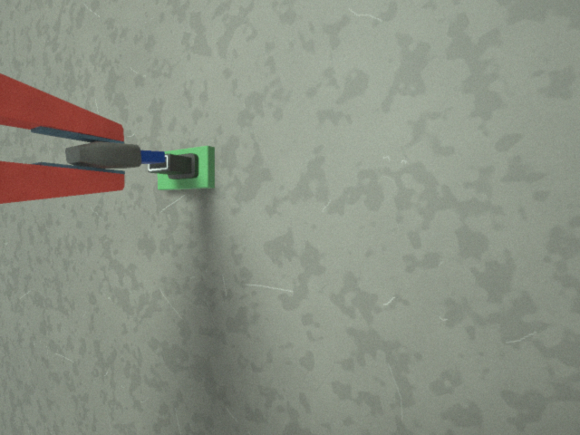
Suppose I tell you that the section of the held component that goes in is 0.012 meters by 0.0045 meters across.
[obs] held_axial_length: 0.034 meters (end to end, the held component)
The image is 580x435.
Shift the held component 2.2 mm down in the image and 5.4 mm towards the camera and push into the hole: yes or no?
No. That move goes the wrong way. Tilt the held component's tail end 6 deg up in the image, pivoting on its tip. Move the held component 2.2 mm down in the image and 5.4 mm away from the camera. Then slide it straight in.
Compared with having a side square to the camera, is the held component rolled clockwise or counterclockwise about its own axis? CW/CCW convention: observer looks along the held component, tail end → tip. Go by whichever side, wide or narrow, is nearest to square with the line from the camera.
Counterclockwise
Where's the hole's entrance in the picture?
(157, 163)
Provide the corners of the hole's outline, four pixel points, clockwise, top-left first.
(148, 158), (166, 156), (167, 167), (149, 169)
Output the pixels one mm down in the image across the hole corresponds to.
2.2
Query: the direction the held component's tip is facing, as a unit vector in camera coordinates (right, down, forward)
[0.50, -0.12, 0.86]
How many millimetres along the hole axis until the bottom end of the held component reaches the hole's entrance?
5.1 mm
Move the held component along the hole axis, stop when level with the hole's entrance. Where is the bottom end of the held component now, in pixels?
(166, 159)
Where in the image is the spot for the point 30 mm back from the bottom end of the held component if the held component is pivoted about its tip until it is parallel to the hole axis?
(82, 146)
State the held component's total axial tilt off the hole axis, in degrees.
6 deg
